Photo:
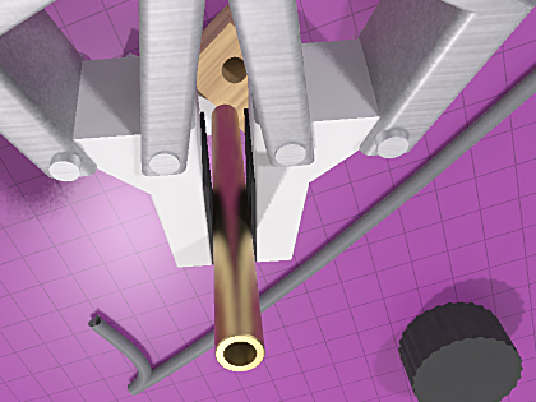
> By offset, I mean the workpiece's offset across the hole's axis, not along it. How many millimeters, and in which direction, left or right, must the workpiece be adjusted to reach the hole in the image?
4 mm, right
